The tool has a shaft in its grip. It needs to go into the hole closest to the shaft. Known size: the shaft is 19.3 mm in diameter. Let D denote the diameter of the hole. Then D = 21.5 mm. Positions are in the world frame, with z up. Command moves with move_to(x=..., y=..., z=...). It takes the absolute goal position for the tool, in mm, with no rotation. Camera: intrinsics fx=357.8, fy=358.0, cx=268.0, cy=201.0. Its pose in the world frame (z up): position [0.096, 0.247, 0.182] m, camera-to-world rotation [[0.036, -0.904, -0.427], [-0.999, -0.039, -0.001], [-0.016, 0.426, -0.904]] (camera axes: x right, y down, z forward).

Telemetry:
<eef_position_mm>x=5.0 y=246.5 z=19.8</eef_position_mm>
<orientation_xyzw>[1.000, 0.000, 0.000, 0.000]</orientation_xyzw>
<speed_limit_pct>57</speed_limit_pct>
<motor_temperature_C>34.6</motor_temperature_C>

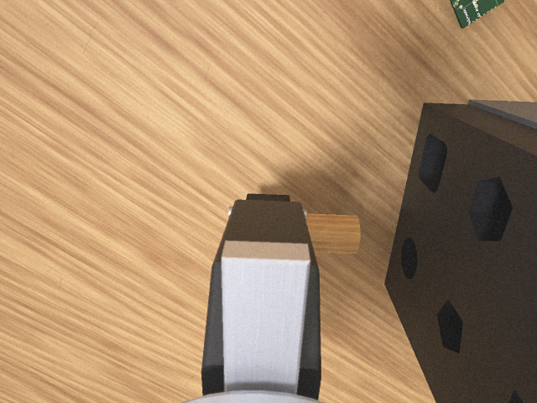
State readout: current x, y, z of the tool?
x=5.0 y=246.5 z=19.8
